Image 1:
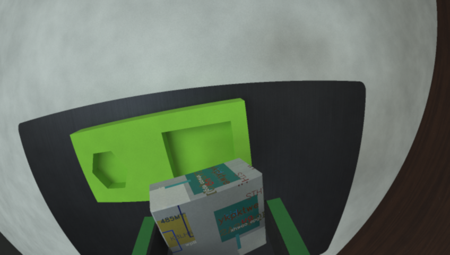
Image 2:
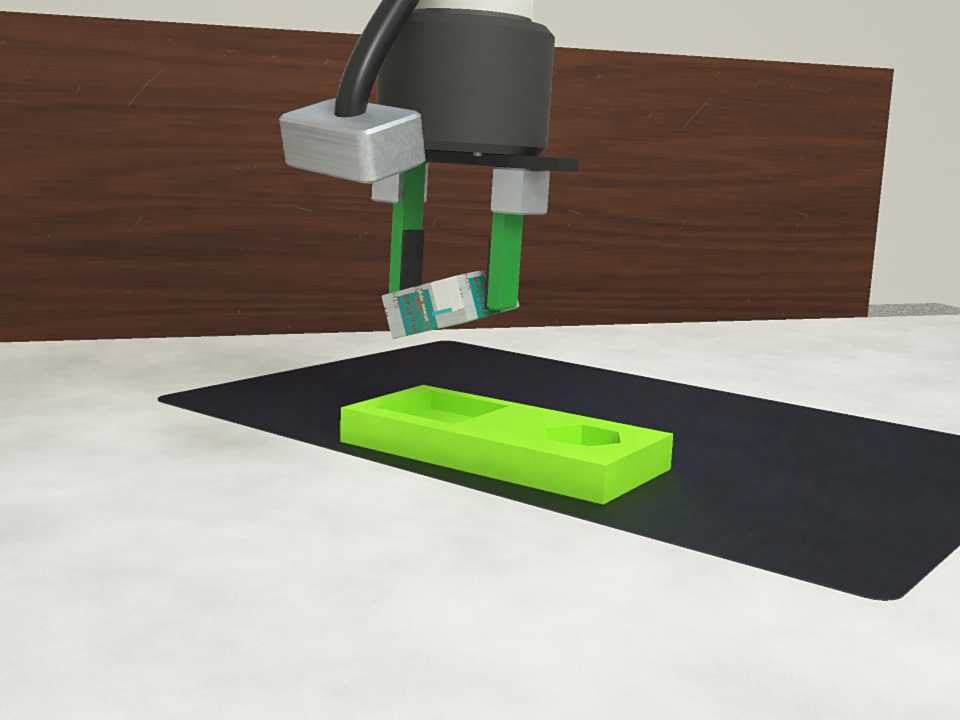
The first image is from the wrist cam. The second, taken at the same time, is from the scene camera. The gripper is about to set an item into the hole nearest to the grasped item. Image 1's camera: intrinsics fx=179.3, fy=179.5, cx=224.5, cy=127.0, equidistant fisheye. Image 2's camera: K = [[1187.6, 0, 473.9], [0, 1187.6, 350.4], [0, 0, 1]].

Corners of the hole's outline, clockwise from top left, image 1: (161, 132), (230, 120), (239, 181), (178, 190)
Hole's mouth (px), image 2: (442, 406)
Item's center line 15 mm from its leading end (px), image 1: (214, 224)
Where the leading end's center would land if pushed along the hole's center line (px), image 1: (205, 172)
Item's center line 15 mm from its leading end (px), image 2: (449, 293)
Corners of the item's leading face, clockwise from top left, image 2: (394, 339), (447, 324), (518, 307), (467, 321)
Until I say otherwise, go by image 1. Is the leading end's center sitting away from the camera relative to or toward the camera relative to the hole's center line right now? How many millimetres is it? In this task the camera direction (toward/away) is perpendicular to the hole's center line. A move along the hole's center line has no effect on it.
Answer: 10 mm away
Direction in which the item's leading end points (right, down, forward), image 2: [0.24, 0.97, 0.05]
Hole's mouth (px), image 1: (201, 159)
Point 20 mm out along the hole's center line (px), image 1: (200, 173)
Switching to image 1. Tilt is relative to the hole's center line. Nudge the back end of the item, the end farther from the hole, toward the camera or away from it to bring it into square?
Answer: Away from it
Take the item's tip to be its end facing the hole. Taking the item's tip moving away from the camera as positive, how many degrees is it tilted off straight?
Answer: 7°
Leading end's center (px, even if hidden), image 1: (205, 208)
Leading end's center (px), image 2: (456, 323)
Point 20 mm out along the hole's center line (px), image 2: (443, 367)
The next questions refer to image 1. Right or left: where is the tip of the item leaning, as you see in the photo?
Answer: left
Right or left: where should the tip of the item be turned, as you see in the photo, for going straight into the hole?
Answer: right
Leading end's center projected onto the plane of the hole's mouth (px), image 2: (453, 402)
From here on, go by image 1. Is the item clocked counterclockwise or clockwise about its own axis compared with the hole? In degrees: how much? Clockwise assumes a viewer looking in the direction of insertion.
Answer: 0°
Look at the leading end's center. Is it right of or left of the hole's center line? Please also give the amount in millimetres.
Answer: 3 mm right
